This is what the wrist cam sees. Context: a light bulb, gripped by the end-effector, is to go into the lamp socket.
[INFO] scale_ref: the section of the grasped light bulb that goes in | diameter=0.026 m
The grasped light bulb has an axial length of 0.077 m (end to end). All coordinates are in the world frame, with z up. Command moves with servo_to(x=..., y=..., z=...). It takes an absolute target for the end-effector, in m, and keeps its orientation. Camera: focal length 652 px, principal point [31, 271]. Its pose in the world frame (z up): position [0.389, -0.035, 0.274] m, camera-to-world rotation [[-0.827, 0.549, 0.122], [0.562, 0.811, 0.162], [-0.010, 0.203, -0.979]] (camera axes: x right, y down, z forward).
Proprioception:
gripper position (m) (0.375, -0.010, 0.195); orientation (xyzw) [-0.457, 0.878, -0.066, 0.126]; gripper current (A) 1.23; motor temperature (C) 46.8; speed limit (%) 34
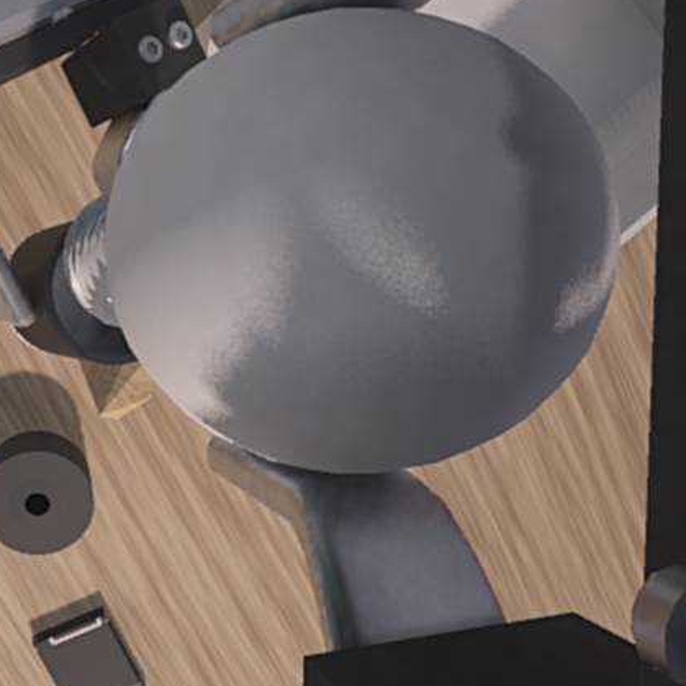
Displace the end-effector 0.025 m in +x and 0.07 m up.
servo_to(x=0.400, y=-0.010, z=0.265)
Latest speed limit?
34%
